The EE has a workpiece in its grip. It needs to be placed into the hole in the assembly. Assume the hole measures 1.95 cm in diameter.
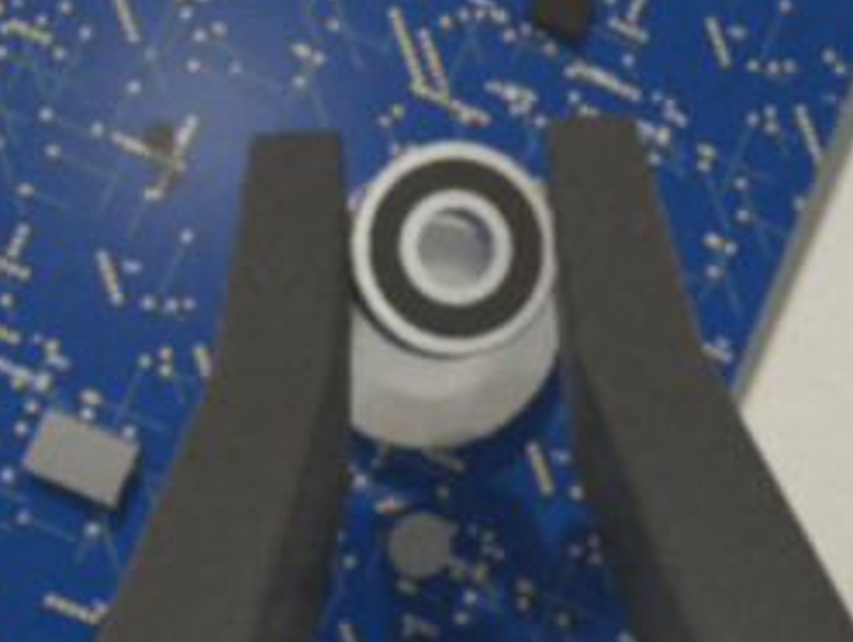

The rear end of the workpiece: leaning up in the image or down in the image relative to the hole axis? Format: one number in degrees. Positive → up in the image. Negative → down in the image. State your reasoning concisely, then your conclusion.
Leading end at [444, 254]
10 mm back along its center line: [465, 241]
If it were straight, that would be at [461, 264]
The difference has a component of 22.4 px up in the image
At about 11.65 px/mm, that's 22.4 / 11.65 = 1.9 mm
Its rear end leans asin(1.9 / 10) = 11° that way, so its leading end points down in the image
=> 11
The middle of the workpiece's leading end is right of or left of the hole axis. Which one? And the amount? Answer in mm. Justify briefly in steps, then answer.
Leading end at [444, 254], hole at [431, 309]
Gap along the axis ≈ 35.3 mm
Pushed straight in, it lands at [397, 228]
Its miss has a component of 34.6 px left
Scale that way ≈ 8.74 px/mm
Offset = 34.6 / 8.74 = 4.0 mm
=> Left, 4.0 mm
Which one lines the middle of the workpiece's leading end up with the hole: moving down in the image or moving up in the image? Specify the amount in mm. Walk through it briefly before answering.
Leading end at [444, 254], hole at [431, 309]
Gap along the axis ≈ 35.3 mm
Pushed straight in, it lands at [397, 228]
Its miss has a component of 82.2 px up in the image
Scale that way ≈ 8.98 px/mm
Offset = 82.2 / 8.98 = 9.2 mm
=> Down, 9.2 mm
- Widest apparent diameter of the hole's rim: 176 px
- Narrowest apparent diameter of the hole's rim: 169 px
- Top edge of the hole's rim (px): [431, 222]
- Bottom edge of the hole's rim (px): [431, 398]
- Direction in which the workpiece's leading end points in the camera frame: [-0.19, 0.31, 0.93]
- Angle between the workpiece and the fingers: 56°
